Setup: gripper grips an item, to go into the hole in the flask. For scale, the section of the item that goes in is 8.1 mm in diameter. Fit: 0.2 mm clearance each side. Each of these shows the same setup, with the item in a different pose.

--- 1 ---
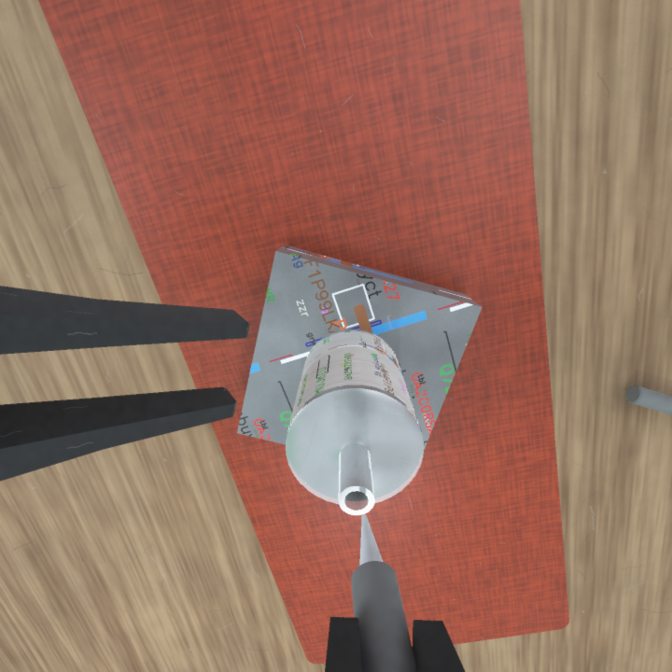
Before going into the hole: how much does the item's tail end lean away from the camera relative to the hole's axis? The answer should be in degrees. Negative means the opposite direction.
-4
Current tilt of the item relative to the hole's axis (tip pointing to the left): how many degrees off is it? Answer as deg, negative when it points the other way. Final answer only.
4
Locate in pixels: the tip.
(364, 516)
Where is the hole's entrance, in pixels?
(356, 500)
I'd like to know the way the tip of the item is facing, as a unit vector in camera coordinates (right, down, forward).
[-0.04, -0.25, 0.97]

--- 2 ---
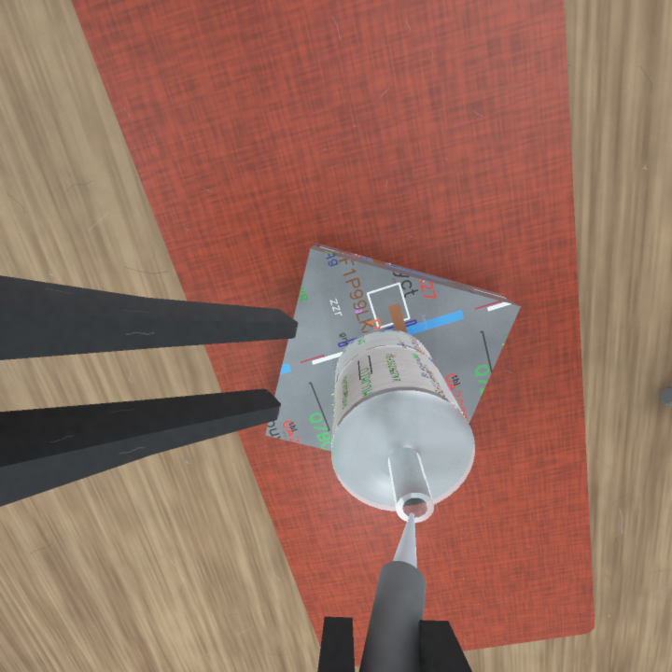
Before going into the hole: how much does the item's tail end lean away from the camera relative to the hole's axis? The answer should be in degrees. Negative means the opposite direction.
-5
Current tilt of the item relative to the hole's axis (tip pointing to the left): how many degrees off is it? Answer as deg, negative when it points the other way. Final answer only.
-15
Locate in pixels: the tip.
(412, 514)
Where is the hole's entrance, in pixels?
(415, 507)
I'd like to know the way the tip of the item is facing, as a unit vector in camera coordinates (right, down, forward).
[0.29, -0.29, 0.91]

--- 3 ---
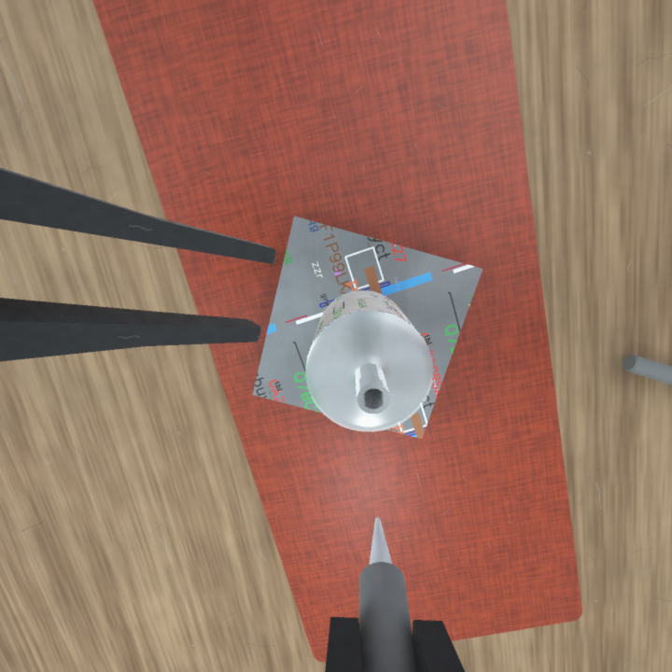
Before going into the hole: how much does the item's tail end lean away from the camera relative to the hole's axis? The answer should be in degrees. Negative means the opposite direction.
-1
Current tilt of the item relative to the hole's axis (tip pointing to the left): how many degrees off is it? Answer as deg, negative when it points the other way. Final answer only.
-2
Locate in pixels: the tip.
(377, 519)
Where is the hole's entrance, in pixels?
(373, 398)
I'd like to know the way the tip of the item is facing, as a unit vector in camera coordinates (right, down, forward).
[0.06, -0.22, 0.97]

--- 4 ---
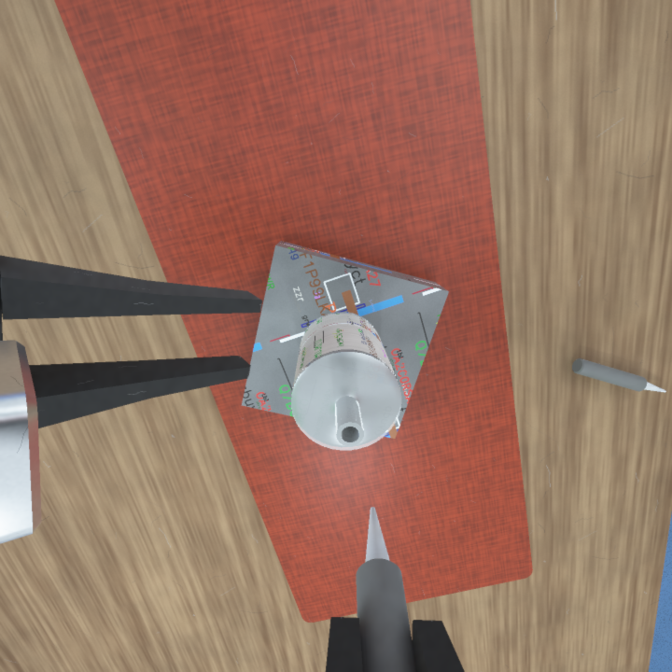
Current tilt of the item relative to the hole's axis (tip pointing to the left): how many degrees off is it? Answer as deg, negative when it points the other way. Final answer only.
-3
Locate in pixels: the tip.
(372, 508)
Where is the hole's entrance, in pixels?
(350, 434)
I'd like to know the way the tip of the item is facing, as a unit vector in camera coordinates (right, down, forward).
[0.02, -0.33, 0.95]

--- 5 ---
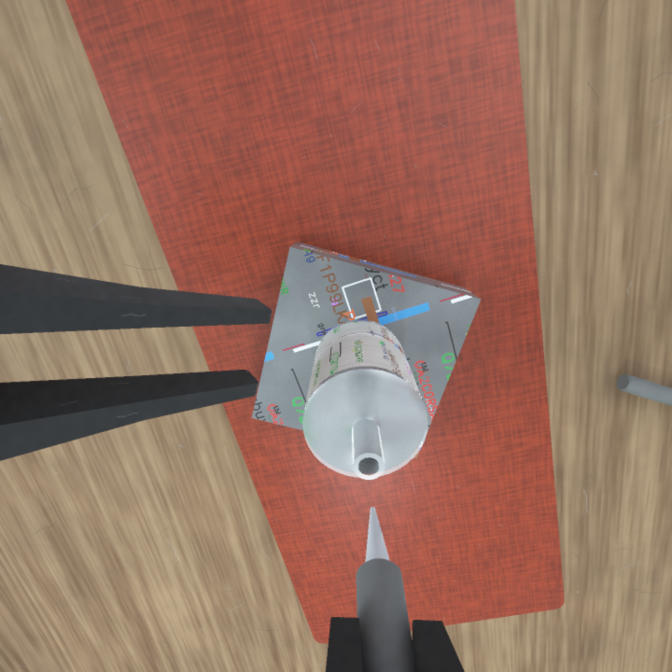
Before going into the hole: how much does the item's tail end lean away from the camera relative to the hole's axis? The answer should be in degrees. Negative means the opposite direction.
0
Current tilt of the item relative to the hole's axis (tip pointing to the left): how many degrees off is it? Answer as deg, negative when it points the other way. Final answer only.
0
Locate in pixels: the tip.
(372, 508)
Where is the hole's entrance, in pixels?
(368, 466)
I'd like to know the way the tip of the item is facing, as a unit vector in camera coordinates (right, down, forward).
[0.02, -0.33, 0.95]

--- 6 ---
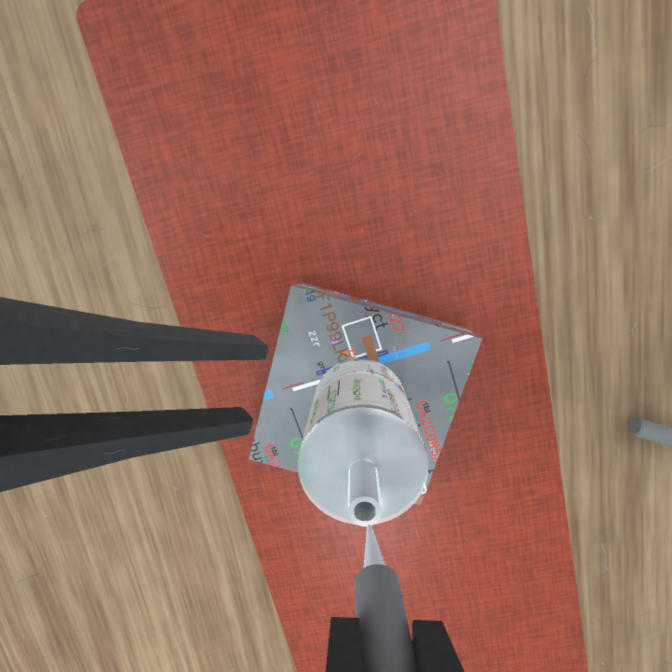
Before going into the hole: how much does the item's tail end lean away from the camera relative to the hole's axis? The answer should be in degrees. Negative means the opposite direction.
-3
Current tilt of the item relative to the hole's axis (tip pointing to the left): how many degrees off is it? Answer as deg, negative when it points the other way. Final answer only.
3
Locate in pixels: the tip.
(369, 526)
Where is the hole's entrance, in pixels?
(364, 511)
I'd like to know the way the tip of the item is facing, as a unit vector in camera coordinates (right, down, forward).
[0.00, -0.16, 0.99]

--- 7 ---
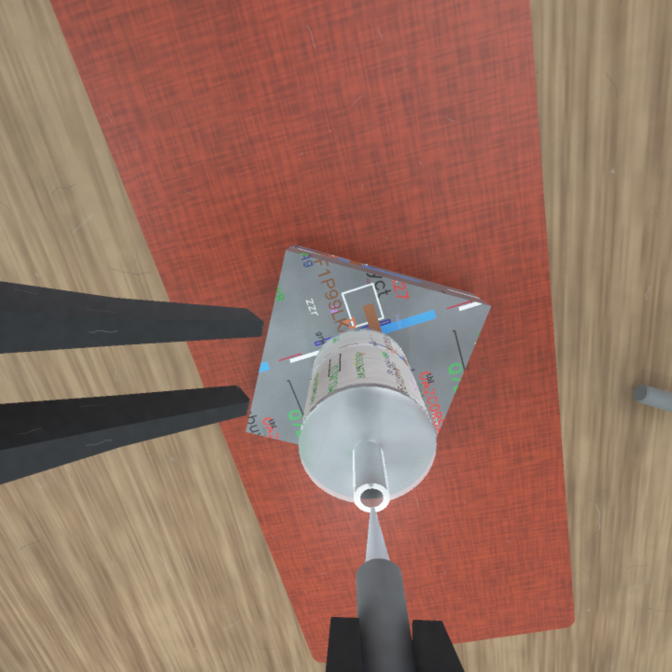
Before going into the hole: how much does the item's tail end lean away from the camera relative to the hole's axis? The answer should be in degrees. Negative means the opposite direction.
0
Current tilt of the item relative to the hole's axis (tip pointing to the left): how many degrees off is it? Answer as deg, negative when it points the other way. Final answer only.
0
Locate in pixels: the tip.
(372, 508)
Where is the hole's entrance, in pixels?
(371, 498)
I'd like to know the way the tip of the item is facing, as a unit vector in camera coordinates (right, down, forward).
[0.02, -0.33, 0.95]
